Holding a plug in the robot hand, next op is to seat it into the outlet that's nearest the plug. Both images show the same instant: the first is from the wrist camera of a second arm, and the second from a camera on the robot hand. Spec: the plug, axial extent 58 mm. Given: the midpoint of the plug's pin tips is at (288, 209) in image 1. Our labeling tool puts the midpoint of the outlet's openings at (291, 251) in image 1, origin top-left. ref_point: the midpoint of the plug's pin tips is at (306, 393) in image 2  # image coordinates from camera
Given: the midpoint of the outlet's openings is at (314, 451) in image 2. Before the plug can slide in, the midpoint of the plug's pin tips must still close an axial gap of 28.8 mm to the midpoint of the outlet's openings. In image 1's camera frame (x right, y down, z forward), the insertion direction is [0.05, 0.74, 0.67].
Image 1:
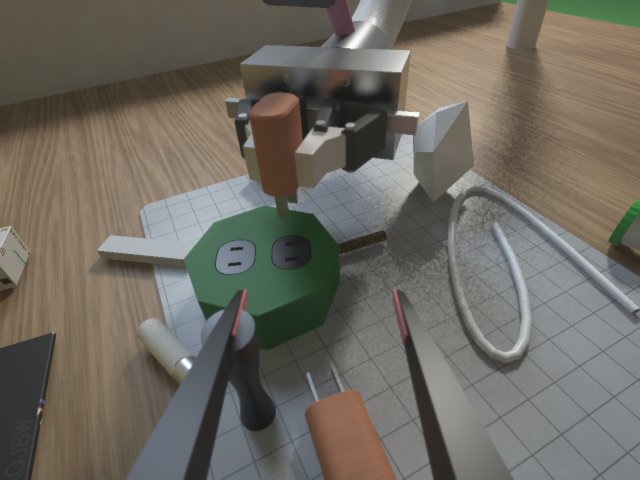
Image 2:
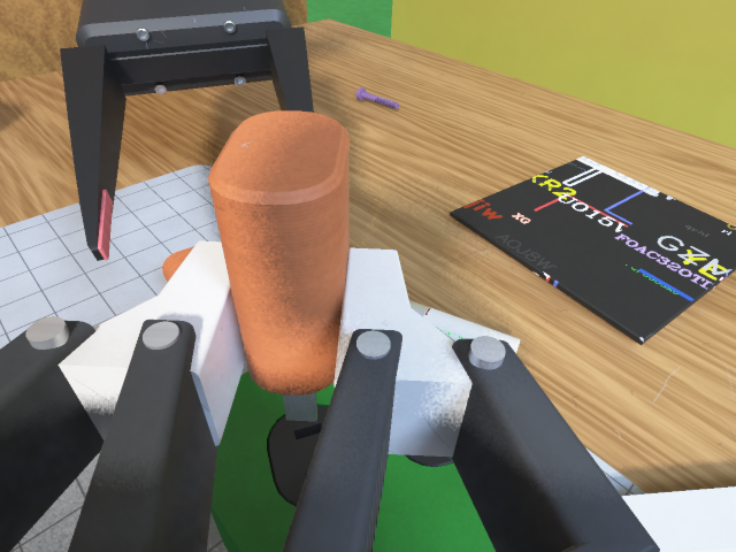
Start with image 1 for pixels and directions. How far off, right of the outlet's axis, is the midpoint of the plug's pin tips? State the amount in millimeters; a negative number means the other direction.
1
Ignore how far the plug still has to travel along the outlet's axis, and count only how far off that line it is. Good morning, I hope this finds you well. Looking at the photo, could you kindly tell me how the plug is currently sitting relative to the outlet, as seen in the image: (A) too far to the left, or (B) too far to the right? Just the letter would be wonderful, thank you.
B
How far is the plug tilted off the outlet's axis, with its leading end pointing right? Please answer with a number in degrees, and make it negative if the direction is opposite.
0
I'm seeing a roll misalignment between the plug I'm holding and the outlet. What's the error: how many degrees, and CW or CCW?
22° CW
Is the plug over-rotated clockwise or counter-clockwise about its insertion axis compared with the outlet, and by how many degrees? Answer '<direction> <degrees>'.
clockwise 22
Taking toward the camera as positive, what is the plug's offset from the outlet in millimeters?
-2 mm
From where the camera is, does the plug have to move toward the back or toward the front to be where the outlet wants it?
front
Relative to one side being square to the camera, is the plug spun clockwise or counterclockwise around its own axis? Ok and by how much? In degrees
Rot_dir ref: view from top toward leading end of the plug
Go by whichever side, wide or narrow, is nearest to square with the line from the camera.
clockwise, 26°
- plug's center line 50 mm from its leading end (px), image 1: (276, 120)
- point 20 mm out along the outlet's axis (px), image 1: (287, 225)
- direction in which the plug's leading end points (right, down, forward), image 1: [0.05, 0.74, 0.67]
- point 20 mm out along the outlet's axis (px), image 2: (311, 406)
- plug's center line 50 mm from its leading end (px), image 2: (288, 193)
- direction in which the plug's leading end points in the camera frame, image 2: [-0.04, 0.76, 0.65]
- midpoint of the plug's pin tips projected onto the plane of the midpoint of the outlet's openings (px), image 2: (312, 461)
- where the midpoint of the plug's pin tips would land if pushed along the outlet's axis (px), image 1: (293, 248)
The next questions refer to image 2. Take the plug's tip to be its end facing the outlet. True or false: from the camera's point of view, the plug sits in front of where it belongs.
True
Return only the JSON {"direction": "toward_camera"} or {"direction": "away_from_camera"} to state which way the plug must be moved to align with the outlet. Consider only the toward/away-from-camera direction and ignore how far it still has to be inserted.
{"direction": "away_from_camera"}
